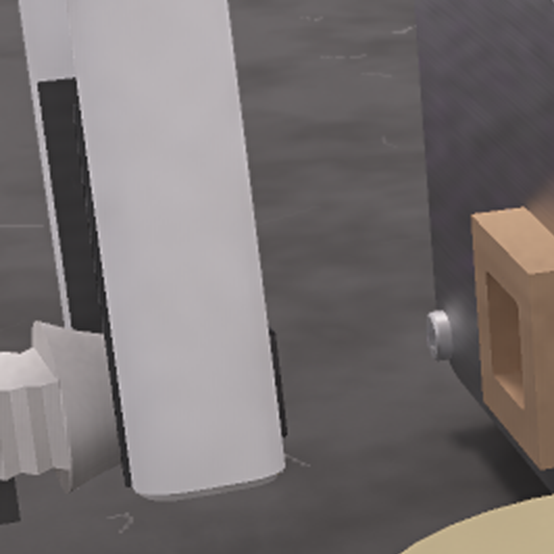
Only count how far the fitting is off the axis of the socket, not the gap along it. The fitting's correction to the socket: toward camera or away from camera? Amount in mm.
Toward camera, 4.5 mm.
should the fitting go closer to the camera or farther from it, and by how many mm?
closer to the camera, 4.5 mm
